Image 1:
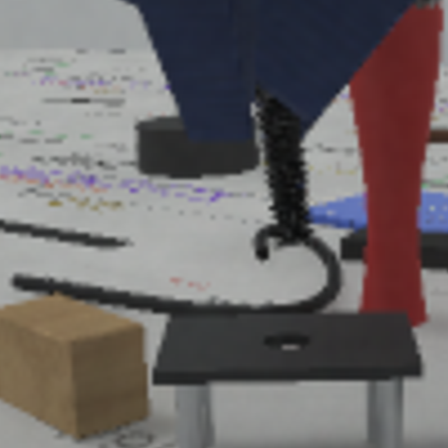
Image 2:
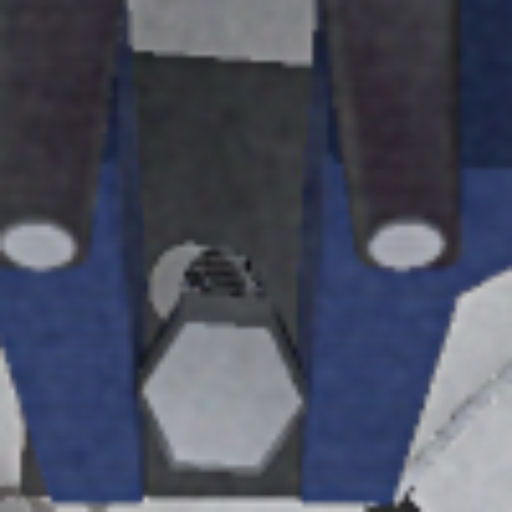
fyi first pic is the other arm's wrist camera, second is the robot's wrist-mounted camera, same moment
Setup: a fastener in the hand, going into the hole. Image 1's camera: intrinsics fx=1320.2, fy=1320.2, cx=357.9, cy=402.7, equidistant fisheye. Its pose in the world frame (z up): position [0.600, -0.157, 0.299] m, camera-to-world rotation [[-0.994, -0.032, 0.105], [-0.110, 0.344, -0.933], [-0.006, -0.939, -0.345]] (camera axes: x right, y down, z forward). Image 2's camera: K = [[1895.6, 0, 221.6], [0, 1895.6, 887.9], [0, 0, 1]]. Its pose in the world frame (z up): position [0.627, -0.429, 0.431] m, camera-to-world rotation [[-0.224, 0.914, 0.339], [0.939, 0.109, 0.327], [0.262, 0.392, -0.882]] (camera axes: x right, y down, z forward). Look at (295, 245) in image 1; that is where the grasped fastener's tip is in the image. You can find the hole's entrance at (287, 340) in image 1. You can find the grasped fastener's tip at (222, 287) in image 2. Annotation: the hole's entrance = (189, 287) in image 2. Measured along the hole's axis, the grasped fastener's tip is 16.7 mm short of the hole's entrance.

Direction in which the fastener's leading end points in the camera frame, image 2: [0.00, -0.49, 0.87]
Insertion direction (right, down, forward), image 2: [-0.26, -0.39, 0.88]
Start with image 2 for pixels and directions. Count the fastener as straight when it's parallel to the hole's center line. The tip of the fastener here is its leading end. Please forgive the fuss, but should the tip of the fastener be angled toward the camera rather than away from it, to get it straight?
Yes
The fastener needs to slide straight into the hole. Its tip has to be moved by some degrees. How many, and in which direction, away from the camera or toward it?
12 degrees, toward the camera.
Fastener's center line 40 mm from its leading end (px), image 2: (222, 394)
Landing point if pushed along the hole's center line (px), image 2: (180, 269)
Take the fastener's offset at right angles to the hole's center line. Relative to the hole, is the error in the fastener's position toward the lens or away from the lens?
Toward the lens
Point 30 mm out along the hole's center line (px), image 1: (283, 170)
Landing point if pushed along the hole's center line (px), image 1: (297, 338)
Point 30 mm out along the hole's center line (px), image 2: (270, 323)
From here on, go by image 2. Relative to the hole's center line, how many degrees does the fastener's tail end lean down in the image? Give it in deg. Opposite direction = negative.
11
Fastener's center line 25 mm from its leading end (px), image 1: (277, 102)
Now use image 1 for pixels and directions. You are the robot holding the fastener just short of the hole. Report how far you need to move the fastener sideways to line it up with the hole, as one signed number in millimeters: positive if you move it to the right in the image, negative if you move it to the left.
-1.7 mm
